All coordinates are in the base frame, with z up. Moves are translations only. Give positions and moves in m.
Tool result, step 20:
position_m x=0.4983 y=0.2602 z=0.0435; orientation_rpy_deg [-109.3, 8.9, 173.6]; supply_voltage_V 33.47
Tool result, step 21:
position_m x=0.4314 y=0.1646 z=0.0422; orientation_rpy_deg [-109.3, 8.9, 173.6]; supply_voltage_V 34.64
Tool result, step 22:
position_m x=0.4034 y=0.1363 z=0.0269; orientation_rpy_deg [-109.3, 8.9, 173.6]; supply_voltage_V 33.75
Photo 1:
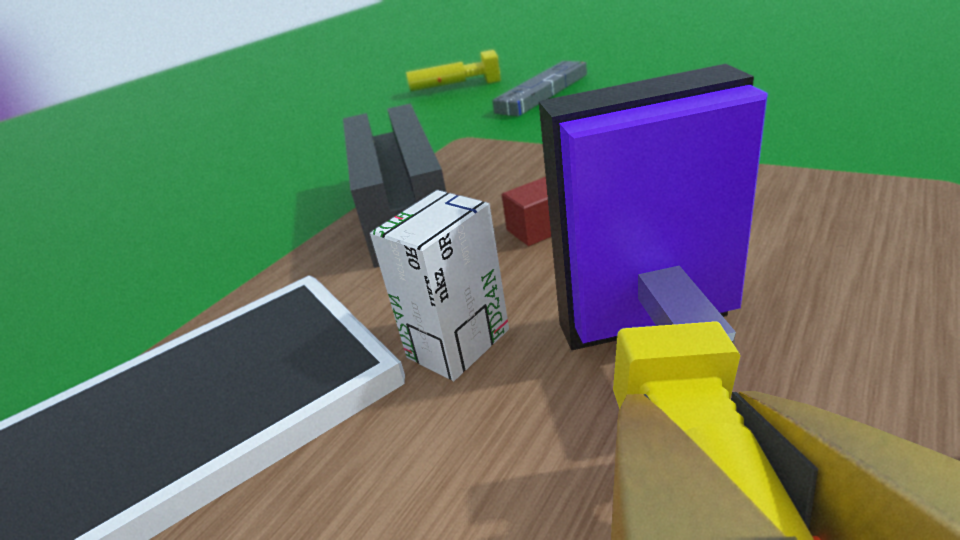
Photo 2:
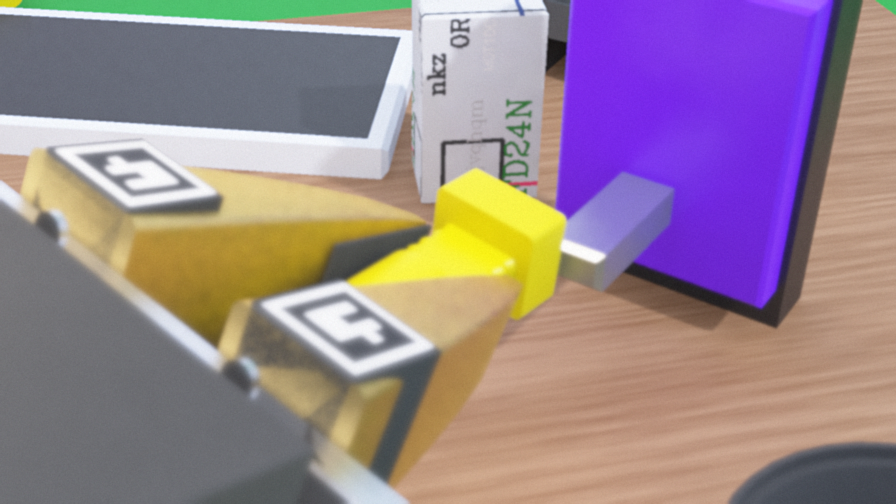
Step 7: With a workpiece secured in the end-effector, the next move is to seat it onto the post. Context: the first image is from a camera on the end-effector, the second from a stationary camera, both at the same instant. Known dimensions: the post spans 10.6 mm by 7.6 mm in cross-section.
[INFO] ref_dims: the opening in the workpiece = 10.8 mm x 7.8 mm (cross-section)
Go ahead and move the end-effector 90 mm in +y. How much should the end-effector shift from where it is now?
x=0.0000 y=0.0900 z=0.0000

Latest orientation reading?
[-109.3, 8.9, 173.6]

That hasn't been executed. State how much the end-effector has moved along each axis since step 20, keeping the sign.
x=-0.0949 y=-0.1239 z=-0.0166

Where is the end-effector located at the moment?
x=0.4034 y=0.1363 z=0.0269
